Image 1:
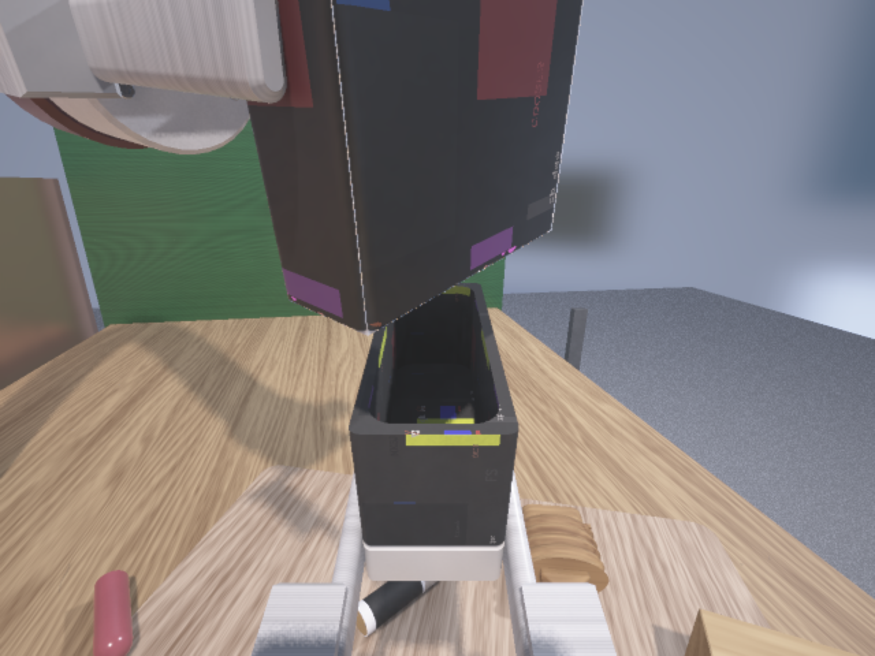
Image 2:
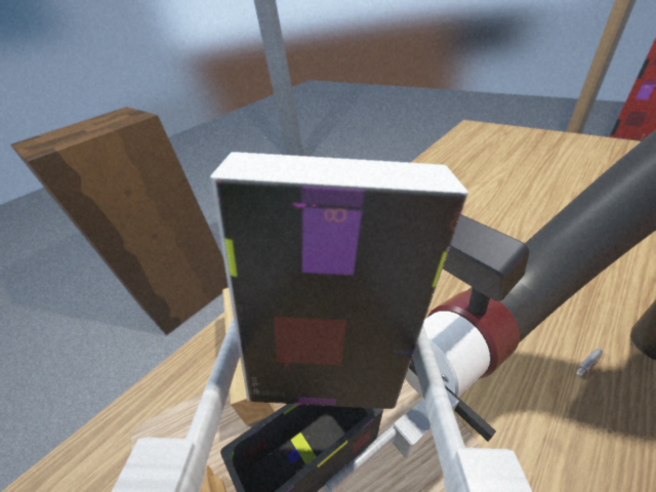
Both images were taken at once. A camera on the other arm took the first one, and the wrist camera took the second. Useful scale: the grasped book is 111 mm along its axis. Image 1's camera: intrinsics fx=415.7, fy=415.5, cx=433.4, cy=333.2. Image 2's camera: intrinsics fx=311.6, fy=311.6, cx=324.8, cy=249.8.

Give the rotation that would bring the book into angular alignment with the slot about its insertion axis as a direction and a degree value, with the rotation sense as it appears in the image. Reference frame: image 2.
anticlockwise 38.1 deg

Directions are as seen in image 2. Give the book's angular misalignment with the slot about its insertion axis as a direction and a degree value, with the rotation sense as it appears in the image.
clockwise 38.1 deg

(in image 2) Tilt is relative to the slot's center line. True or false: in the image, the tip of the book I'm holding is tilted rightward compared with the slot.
False

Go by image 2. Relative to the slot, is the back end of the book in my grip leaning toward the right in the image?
Yes

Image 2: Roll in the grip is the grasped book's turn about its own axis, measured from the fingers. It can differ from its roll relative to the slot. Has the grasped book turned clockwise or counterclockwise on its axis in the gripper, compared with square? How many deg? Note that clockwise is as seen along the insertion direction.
0.0°

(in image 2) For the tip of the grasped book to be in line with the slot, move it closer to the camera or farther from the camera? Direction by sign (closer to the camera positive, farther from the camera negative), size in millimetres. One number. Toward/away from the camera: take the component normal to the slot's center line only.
8.5

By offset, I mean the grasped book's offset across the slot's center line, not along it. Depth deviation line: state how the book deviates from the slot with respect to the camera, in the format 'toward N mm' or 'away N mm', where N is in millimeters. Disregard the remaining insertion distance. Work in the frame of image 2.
away 8.5 mm

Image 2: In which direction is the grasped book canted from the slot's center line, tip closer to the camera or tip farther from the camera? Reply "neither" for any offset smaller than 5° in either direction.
neither
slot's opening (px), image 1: (433, 335)
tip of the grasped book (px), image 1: (443, 259)
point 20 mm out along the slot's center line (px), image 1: (433, 269)
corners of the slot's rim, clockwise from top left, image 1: (394, 285), (472, 285), (503, 423), (364, 423)
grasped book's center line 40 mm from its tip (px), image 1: (443, 50)
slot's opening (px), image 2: (306, 427)
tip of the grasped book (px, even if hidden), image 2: (322, 384)
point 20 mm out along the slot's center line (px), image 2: (305, 408)
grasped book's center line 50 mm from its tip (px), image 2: (328, 313)
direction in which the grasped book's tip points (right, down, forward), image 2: [-0.05, 0.82, 0.57]
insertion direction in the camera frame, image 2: [-0.01, 0.81, 0.59]
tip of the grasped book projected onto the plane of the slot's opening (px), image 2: (322, 410)
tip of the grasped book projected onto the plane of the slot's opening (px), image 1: (442, 357)
